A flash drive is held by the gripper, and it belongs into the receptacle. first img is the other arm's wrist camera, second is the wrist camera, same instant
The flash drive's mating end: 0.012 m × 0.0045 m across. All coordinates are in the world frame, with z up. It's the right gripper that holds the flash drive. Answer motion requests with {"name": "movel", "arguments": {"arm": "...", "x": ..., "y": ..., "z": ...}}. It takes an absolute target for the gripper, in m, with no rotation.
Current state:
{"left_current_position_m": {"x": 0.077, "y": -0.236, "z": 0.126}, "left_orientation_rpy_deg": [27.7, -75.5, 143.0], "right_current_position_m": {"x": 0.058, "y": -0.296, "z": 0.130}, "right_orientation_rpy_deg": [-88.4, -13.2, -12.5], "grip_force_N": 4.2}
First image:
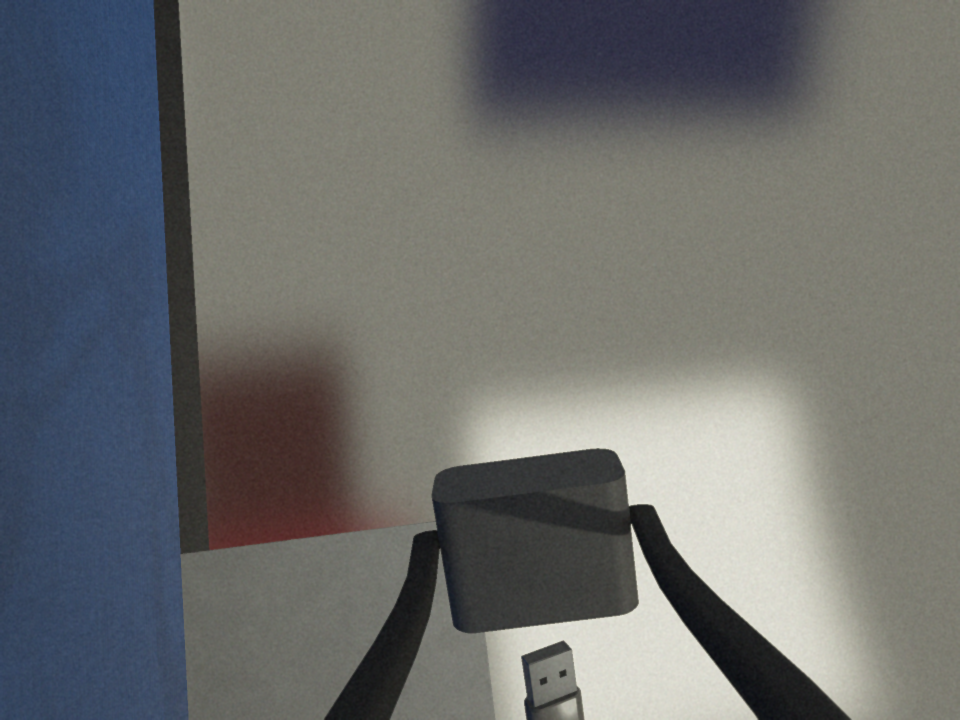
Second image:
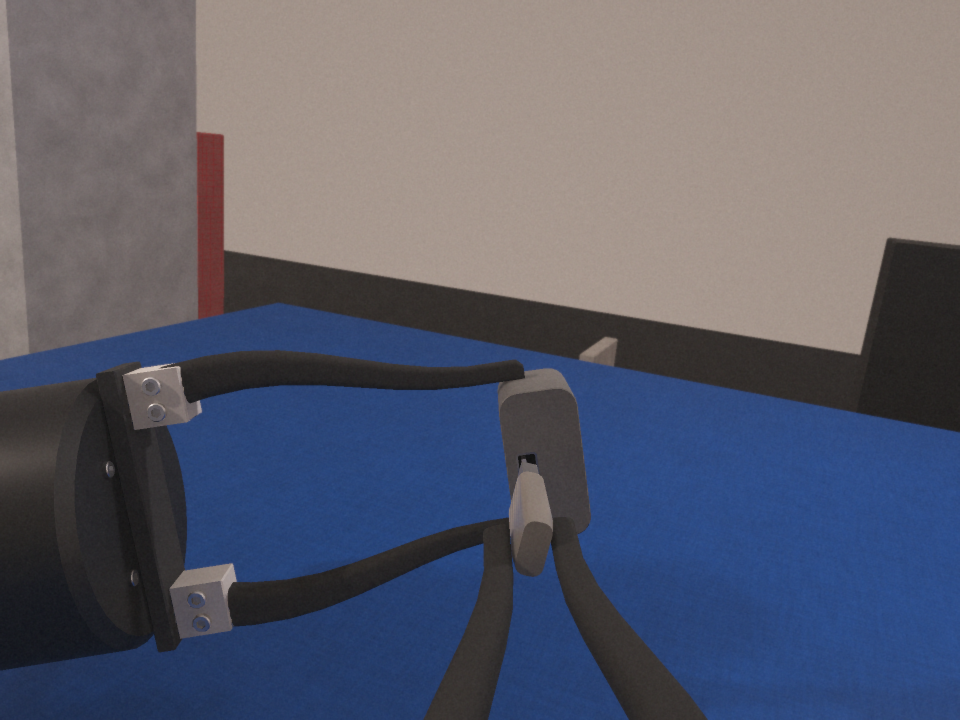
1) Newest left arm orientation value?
[27.7, -75.5, 143.0]
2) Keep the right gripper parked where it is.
{"name": "movel", "arguments": {"arm": "right", "x": 0.058, "y": -0.296, "z": 0.130}}
